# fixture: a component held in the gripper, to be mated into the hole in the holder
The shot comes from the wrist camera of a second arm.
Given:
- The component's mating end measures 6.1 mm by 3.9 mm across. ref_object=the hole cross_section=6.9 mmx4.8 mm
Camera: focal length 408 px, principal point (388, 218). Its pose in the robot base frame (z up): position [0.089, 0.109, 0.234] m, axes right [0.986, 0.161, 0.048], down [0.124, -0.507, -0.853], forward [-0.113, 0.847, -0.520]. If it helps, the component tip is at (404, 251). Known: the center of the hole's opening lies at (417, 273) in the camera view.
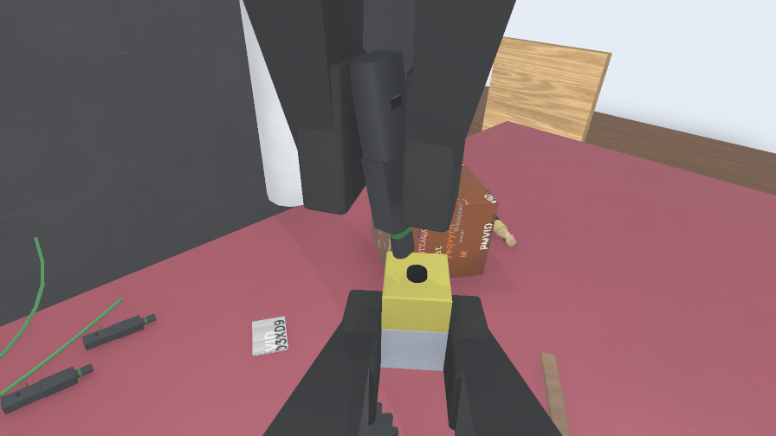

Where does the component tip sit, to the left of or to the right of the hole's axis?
Left

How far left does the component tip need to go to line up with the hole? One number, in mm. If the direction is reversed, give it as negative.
-3

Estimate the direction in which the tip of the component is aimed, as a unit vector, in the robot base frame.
[0.18, 0.05, -0.98]

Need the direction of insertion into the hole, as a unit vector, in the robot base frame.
[0.03, 0.00, -1.00]

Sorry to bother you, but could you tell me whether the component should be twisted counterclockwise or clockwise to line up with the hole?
Counterclockwise

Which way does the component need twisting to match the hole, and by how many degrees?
Counterclockwise, 37°

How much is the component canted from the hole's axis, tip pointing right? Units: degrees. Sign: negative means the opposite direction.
9

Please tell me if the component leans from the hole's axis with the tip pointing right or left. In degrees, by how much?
Right, 9°

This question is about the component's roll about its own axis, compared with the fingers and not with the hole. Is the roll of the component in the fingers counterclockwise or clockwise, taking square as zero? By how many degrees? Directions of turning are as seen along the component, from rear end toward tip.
Clockwise, 25°

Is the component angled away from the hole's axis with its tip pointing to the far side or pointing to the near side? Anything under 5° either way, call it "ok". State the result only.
ok

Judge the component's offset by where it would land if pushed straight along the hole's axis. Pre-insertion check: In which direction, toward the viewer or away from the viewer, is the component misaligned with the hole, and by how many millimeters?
Away from the viewer, 1 mm

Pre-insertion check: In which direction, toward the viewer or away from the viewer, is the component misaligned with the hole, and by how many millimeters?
Away from the viewer, 1 mm
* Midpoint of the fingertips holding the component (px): (382, 202)
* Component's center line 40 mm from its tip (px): (377, 80)
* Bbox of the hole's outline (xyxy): [407, 264, 427, 282]
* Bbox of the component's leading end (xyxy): [392, 244, 415, 259]
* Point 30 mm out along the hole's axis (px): (425, 158)
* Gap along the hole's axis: 6 mm
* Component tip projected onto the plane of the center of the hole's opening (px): (403, 270)
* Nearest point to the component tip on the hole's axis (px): (418, 254)
